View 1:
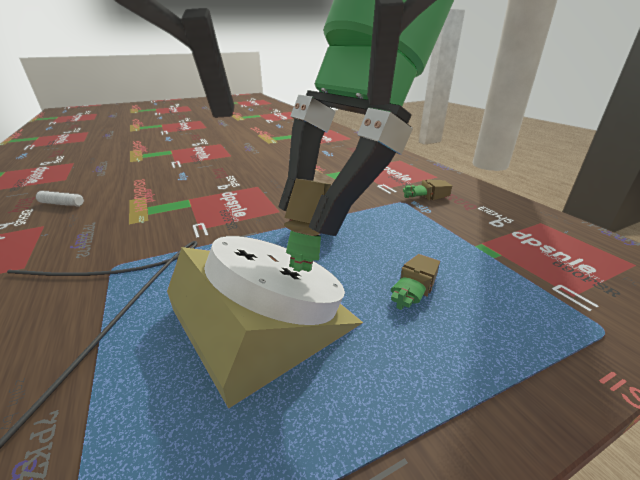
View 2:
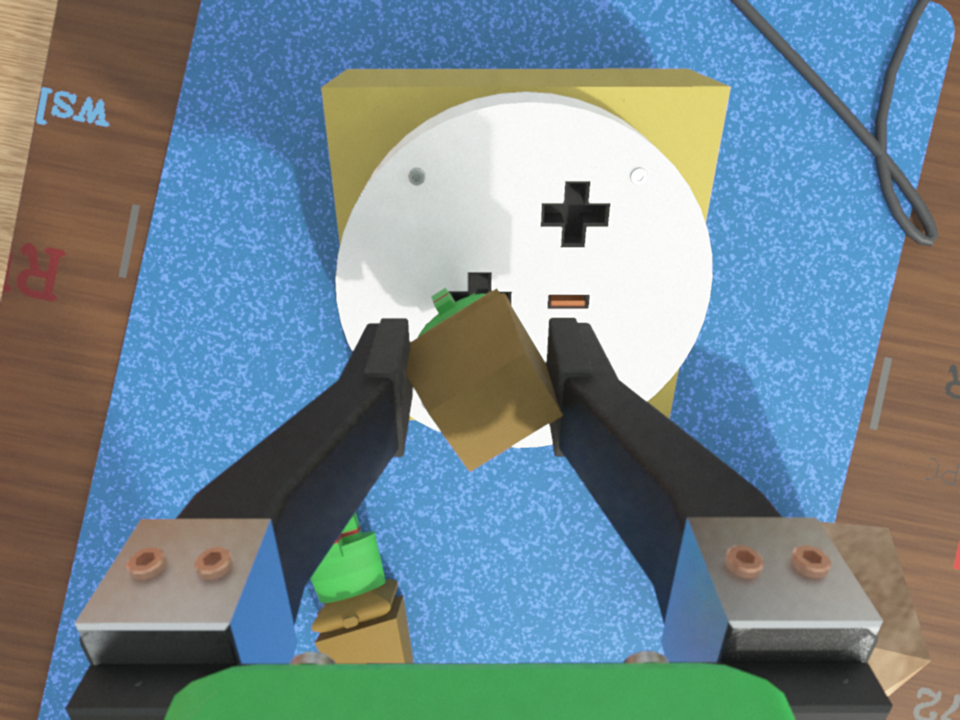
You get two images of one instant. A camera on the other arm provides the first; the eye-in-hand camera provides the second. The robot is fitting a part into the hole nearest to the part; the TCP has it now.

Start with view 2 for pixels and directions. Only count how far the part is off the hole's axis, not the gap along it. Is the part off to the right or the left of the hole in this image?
The left

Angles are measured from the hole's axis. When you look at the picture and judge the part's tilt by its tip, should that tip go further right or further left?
The tip should go further right.

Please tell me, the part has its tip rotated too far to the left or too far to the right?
Too far to the left.

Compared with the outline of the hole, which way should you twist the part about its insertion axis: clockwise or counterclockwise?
Twist it clockwise.

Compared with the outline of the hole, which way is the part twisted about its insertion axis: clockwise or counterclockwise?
It's twisted counterclockwise.

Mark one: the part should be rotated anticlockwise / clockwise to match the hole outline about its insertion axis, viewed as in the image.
clockwise

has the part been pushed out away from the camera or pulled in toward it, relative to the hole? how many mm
pushed out away from the camera, 0.6 mm

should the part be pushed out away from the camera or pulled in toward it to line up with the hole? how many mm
pulled in toward the camera, 0.6 mm

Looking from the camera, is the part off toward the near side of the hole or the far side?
Far side

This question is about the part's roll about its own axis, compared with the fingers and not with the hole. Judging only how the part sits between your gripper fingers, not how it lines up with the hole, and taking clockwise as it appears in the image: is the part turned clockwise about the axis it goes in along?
No

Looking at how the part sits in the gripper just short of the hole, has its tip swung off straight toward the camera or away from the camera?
Its tip has swung 10° away from the camera.

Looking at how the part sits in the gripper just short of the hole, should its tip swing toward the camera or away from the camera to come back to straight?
Its tip should swing 10° toward the camera.
